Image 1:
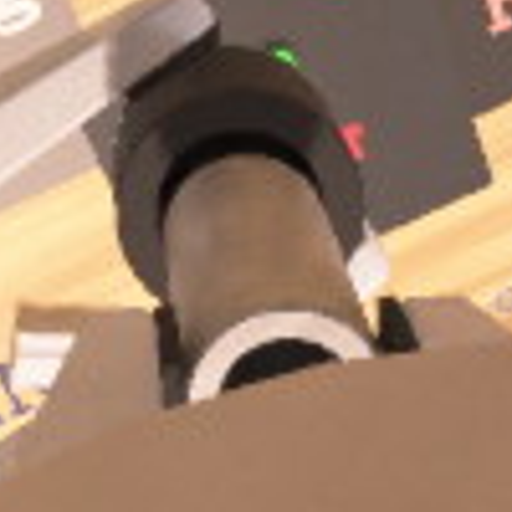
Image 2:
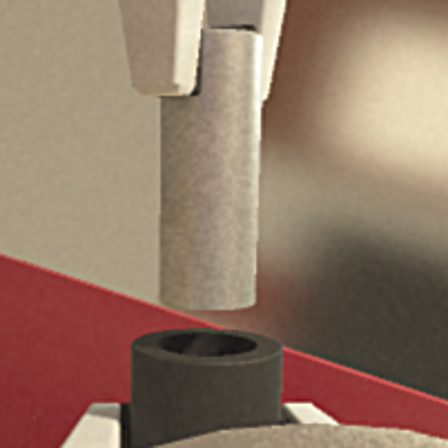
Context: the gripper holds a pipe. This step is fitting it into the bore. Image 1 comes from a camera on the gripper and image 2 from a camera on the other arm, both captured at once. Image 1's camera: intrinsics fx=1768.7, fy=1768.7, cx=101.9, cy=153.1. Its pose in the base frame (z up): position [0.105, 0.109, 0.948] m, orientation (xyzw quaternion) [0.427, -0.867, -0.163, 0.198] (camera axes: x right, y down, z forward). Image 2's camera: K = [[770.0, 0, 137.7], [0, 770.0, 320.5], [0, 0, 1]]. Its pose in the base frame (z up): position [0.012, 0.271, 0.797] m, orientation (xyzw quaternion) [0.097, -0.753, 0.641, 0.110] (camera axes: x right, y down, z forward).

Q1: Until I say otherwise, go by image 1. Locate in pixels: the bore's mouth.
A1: x=239, y=211

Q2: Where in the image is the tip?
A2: x=245, y=233

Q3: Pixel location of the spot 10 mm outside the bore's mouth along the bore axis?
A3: x=246, y=237

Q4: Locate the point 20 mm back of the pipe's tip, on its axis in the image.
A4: x=260, y=293

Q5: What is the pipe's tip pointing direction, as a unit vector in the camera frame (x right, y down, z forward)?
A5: [0.00, -0.26, 0.96]

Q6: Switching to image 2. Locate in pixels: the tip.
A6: x=206, y=301

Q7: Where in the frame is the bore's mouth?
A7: x=205, y=343

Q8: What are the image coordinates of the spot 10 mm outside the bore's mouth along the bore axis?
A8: x=206, y=292

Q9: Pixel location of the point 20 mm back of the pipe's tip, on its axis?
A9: x=208, y=195

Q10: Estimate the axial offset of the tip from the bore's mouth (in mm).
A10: 8

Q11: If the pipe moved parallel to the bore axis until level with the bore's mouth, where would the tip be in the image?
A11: x=205, y=343

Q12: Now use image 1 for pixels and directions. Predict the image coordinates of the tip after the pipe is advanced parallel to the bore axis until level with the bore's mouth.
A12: x=239, y=211

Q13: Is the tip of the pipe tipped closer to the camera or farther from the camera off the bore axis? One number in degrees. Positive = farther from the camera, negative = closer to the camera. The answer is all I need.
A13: 0
